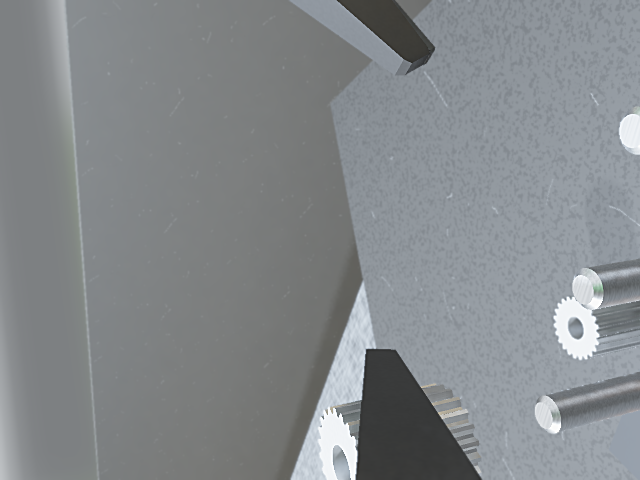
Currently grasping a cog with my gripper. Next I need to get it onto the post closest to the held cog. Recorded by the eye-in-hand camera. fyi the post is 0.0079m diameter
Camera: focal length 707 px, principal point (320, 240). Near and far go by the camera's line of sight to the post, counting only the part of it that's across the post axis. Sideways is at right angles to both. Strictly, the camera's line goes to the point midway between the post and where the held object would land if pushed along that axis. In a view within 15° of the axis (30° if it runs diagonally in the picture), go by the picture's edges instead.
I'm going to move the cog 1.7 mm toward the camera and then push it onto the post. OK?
Yes. It's already straight, so go ahead.

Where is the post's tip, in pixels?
(543, 415)

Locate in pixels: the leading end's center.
(448, 439)

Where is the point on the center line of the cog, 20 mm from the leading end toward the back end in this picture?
(357, 463)

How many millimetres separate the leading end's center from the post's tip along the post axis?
22.1 mm

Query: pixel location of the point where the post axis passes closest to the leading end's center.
(452, 439)

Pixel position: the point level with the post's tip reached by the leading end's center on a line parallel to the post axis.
(538, 416)

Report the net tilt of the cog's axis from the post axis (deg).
0°
